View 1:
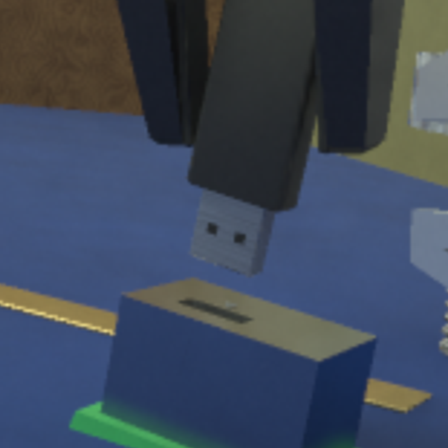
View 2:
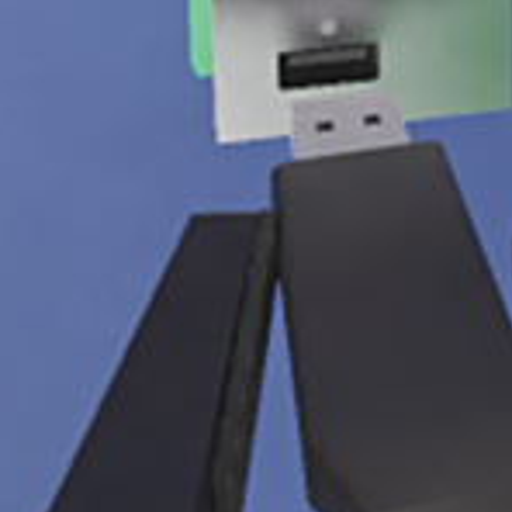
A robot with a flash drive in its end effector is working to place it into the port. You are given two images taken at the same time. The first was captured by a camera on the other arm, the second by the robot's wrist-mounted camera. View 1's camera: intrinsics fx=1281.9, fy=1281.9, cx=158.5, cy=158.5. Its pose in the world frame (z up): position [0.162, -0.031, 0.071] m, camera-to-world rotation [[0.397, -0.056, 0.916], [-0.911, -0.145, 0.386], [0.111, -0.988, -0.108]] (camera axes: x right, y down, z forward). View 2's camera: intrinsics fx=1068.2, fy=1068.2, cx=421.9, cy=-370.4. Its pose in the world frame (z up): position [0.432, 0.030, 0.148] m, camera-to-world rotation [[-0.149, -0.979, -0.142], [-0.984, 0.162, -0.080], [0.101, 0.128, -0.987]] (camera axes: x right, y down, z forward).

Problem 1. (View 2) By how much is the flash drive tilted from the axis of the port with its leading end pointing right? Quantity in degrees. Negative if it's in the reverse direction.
-2
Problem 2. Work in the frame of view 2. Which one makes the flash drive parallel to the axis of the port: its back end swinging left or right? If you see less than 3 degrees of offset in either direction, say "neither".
neither
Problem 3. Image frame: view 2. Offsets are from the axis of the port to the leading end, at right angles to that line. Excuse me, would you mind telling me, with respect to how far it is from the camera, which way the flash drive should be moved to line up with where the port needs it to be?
Nearer the camera
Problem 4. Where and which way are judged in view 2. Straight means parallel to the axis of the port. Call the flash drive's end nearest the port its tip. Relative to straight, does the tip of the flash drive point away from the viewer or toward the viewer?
toward
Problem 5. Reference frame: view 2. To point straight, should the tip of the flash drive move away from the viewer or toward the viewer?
away
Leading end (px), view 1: (225, 264)
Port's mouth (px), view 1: (215, 310)
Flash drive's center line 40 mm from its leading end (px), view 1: (276, 29)
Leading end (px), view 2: (341, 111)
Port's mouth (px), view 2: (329, 66)
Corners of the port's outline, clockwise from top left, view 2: (276, 52), (379, 41), (380, 80), (277, 92)
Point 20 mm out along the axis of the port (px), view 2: (346, 166)
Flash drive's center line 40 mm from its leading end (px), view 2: (415, 405)
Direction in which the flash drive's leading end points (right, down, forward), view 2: [-0.22, -0.15, 0.96]
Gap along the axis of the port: 8 mm
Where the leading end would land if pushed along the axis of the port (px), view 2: (334, 73)
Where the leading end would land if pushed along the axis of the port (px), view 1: (216, 312)
